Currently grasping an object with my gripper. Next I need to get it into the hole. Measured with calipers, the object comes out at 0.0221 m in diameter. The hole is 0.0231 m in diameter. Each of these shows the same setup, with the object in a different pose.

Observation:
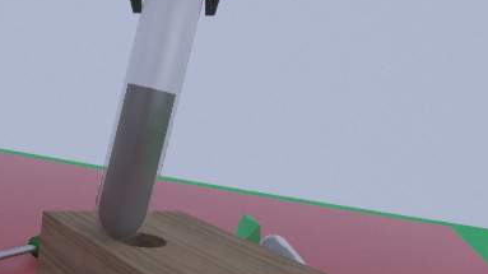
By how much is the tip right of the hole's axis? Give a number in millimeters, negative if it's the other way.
-8.9

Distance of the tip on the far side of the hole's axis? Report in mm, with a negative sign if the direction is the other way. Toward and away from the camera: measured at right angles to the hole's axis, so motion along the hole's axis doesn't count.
-3.9
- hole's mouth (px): (138, 239)
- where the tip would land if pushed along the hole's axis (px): (115, 238)
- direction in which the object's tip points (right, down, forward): [-0.23, 0.97, 0.10]

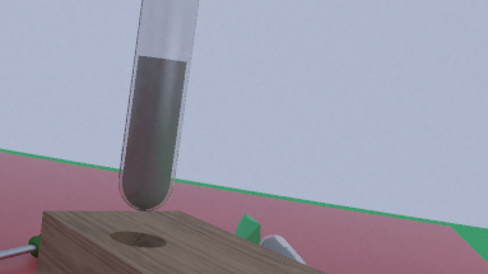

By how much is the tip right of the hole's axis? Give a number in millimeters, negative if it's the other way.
0.0

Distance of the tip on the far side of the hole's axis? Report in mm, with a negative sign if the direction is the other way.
0.0
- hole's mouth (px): (138, 239)
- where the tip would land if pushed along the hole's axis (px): (138, 239)
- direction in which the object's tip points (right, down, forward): [-0.13, 0.98, 0.11]

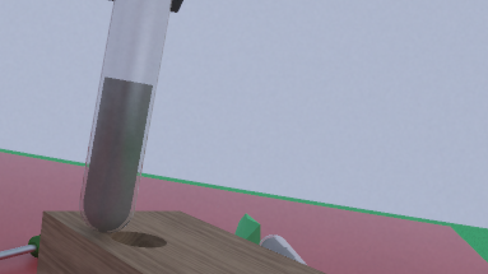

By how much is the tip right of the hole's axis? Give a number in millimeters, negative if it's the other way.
-14.4

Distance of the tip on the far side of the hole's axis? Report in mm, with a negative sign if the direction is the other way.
-2.5
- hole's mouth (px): (138, 239)
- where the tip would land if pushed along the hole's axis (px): (101, 236)
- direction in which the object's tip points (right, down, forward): [-0.17, 0.98, 0.10]

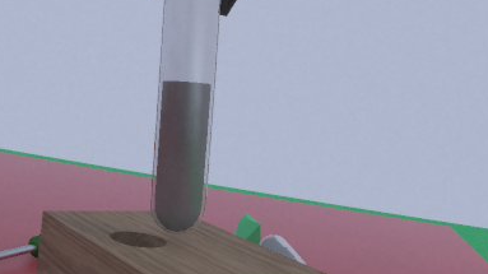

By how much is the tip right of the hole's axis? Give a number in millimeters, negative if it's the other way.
14.4

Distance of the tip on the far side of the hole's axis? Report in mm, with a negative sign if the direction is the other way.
2.4
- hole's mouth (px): (138, 239)
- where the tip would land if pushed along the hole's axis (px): (174, 242)
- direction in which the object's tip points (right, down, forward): [-0.06, 0.99, 0.13]

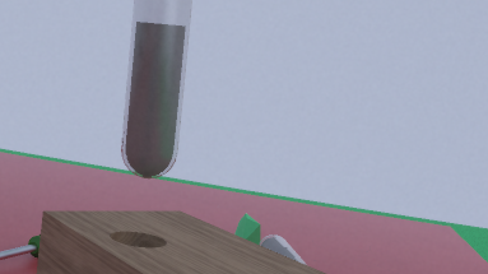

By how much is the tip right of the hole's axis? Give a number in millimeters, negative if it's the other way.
0.1

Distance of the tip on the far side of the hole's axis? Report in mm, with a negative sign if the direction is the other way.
0.0
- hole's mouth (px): (138, 239)
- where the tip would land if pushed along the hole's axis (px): (138, 239)
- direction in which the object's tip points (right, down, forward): [-0.09, 0.98, 0.18]

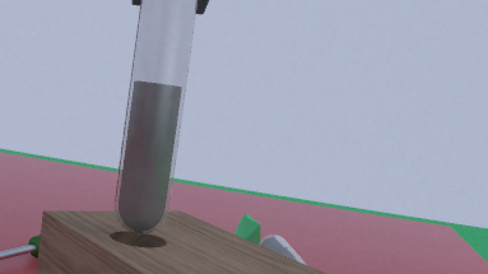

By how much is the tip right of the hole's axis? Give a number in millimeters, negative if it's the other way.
-0.4

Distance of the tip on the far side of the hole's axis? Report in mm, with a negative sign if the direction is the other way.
2.7
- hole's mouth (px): (138, 239)
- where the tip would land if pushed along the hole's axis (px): (137, 237)
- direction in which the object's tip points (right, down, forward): [-0.13, 0.98, 0.11]
